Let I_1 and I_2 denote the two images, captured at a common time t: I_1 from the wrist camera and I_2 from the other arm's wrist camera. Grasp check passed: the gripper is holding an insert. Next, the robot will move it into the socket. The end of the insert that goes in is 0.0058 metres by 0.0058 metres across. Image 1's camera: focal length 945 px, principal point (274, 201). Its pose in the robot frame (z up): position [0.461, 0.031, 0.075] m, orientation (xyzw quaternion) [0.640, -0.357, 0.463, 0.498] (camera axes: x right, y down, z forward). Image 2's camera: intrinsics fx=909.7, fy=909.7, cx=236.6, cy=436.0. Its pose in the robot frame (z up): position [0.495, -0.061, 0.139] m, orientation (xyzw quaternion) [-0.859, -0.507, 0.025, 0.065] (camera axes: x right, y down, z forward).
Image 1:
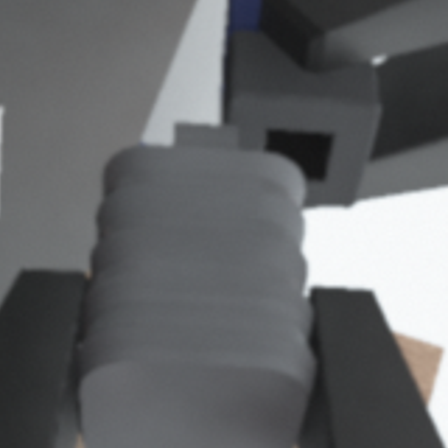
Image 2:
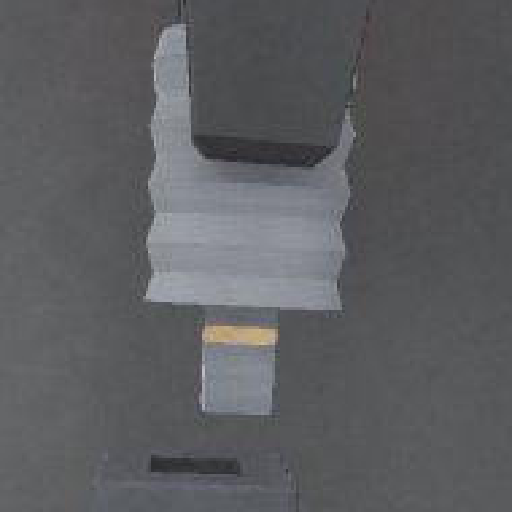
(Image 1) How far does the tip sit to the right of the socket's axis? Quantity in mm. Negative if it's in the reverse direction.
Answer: -9

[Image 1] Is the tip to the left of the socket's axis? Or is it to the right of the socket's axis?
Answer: Left

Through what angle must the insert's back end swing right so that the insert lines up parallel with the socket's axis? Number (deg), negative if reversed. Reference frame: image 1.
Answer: 0

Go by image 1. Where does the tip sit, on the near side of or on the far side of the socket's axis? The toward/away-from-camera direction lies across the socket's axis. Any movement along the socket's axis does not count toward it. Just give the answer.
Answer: Near side

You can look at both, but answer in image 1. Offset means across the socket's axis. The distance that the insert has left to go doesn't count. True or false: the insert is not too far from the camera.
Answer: True
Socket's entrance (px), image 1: (295, 156)
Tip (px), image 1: (204, 146)
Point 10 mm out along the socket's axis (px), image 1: (300, 230)
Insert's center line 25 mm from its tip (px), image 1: (194, 370)
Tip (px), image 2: (234, 409)
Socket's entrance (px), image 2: (195, 464)
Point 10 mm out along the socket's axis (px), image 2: (200, 335)
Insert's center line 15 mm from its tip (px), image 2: (243, 234)
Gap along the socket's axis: 3 mm
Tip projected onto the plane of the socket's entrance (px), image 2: (233, 446)
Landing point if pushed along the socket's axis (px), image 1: (205, 123)
